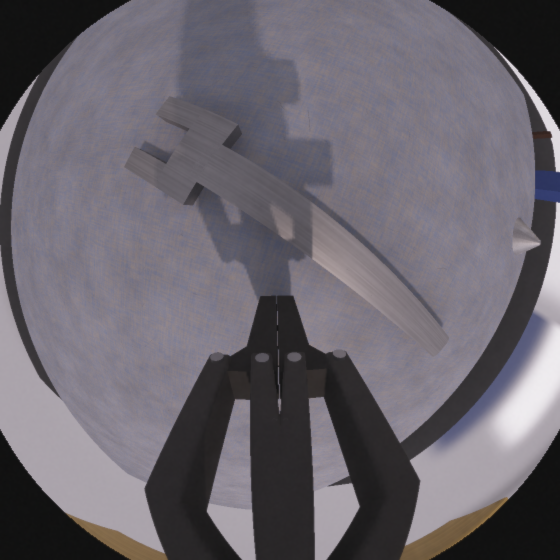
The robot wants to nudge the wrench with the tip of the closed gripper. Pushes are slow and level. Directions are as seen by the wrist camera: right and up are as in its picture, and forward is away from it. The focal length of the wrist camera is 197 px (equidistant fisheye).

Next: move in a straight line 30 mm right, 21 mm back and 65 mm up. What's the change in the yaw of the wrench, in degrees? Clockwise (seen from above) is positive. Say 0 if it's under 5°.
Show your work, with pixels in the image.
The push goes from (276, 307) to (331, 191).
In the image, it goes mostly up.
The center of mass is at (322, 239).
The push's line passes left of the center of mass.
Pushing up, left of the center of mass, turns it clockwise.
Answer: 8
